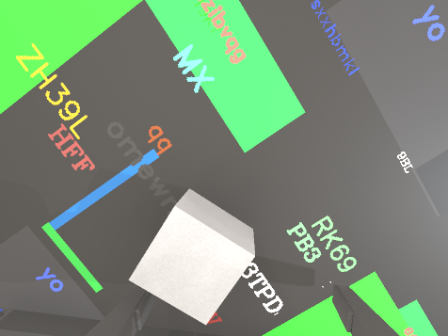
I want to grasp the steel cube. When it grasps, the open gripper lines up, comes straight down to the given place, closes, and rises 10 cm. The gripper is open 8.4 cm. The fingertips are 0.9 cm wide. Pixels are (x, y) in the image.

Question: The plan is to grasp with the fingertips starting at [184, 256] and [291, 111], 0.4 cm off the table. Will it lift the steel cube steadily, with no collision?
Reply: No
